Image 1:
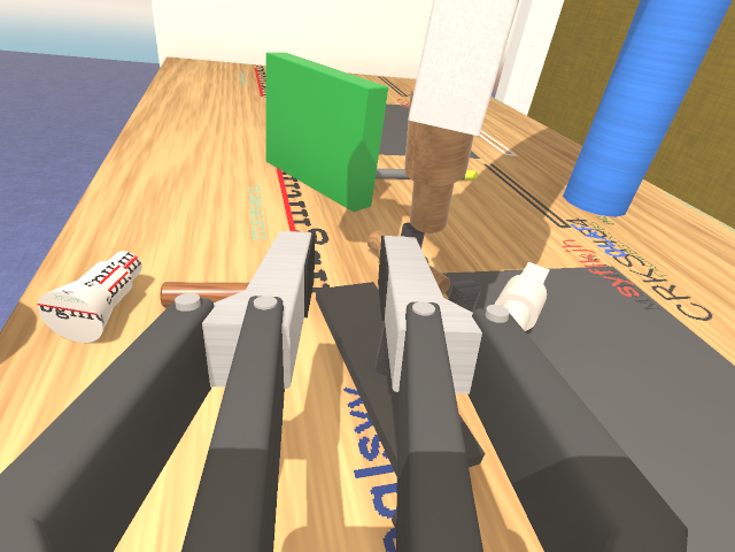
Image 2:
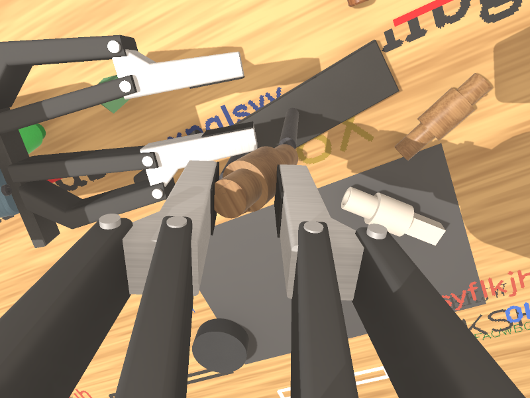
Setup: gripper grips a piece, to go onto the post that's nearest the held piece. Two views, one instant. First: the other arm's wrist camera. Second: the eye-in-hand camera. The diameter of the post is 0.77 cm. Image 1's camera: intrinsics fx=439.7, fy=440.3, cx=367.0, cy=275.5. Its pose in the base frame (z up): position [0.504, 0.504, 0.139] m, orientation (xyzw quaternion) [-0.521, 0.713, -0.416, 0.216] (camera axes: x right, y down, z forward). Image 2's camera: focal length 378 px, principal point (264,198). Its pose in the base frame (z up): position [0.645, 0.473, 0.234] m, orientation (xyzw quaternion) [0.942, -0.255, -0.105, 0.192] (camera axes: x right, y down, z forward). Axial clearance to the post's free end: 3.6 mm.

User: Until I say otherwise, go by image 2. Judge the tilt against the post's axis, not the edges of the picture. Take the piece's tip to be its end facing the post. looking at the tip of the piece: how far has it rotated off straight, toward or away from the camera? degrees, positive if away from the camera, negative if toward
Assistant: +2°
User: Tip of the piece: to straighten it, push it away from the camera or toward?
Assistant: Toward
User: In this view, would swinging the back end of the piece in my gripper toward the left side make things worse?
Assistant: Yes
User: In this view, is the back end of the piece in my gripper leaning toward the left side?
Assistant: Yes
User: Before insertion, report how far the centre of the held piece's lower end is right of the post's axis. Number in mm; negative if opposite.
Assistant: 0.0
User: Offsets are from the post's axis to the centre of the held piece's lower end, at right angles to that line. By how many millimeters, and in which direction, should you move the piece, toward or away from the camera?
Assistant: 4.1 mm toward the camera
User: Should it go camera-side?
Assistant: Yes.
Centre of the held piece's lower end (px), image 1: (428,221)
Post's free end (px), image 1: (414,227)
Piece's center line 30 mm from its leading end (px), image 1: (440,137)
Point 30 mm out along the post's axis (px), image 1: (433,136)
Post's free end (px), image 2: (287,146)
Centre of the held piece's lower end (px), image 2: (285,157)
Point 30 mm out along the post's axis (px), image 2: (283,169)
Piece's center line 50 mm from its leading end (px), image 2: (237,192)
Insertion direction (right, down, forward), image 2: [0.10, -0.42, 0.90]
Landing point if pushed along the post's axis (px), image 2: (285,154)
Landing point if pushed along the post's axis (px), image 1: (426,231)
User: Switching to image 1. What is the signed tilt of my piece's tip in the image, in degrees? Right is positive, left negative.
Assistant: 4°
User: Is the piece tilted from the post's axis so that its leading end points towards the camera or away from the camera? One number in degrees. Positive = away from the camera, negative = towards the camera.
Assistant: +15
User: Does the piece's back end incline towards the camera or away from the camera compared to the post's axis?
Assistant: Towards
